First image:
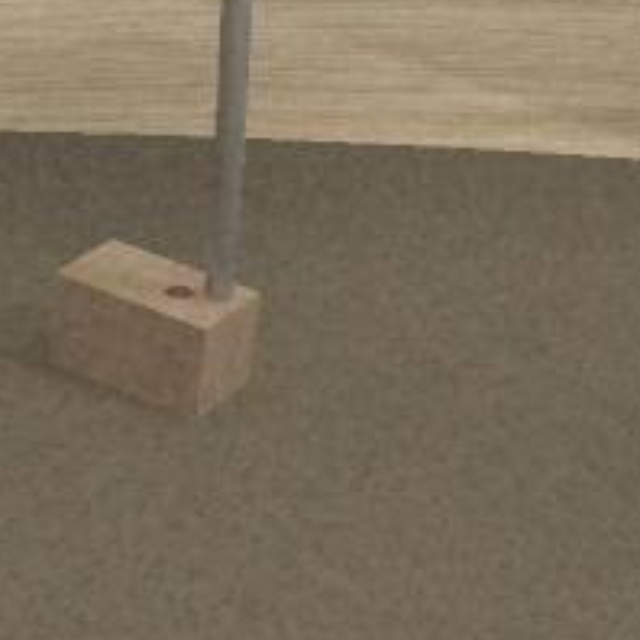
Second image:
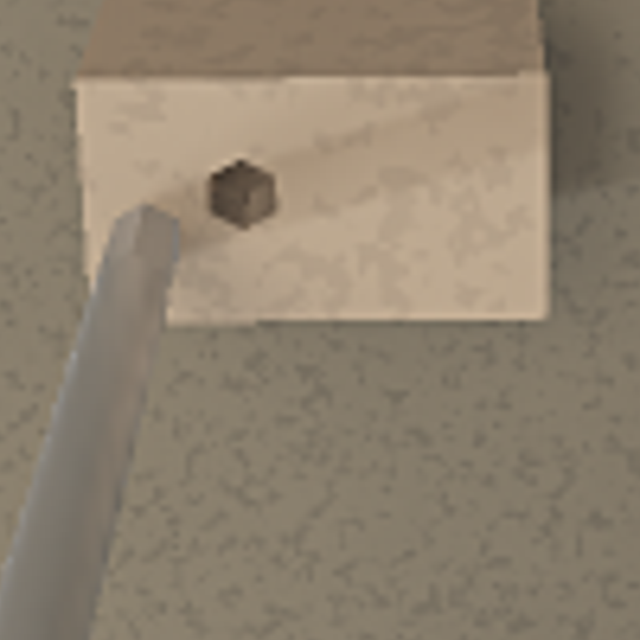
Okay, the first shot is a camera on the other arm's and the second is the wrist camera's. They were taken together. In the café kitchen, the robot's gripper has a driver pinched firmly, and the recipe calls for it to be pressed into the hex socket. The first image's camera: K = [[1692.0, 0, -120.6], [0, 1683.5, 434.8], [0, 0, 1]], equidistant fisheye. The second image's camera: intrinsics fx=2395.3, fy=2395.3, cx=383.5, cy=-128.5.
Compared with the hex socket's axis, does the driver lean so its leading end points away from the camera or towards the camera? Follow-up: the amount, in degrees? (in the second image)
Away, 4°
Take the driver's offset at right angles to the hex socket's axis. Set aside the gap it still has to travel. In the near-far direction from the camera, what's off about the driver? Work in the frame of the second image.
It's too far from the camera.
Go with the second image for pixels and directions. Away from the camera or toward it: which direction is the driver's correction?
Toward the camera.
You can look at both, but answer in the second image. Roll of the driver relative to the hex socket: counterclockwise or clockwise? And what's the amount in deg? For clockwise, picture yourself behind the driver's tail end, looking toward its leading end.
0°
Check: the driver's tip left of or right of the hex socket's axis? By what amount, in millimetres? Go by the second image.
Left, 6.0 mm
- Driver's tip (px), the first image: [219, 297]
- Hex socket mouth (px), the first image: [178, 292]
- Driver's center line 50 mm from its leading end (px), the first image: [235, 39]
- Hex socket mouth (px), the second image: [242, 195]
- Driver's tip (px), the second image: [147, 234]
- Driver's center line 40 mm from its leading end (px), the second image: [68, 522]
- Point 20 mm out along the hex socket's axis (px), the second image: [218, 335]
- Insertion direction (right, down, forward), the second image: [0.02, -0.31, 0.95]
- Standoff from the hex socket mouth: 0.3 mm
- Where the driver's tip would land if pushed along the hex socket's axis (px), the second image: [148, 232]
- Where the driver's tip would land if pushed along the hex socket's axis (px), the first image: [218, 298]
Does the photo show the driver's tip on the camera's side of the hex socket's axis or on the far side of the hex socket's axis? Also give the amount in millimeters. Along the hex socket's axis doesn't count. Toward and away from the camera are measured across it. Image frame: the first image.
Camera's side, 0.8 mm
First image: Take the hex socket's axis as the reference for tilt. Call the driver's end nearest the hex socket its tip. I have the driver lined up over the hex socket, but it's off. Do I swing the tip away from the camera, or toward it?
Toward the camera.
